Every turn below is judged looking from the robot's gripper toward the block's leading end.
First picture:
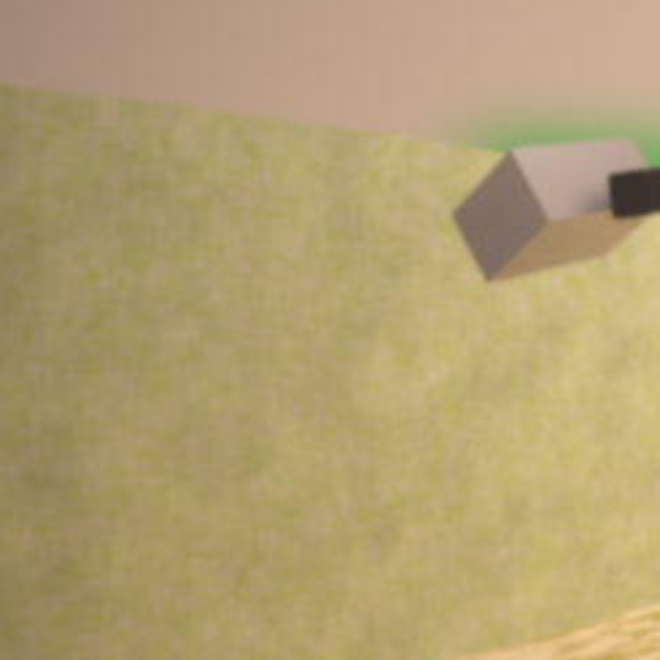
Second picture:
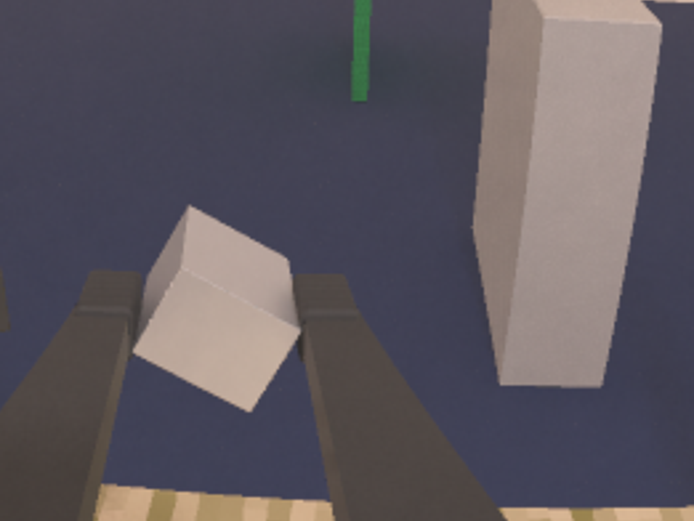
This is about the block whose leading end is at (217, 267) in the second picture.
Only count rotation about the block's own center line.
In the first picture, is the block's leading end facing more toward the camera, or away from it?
Toward
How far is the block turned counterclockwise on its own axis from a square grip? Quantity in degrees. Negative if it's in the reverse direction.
-29
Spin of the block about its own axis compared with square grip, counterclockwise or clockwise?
Clockwise
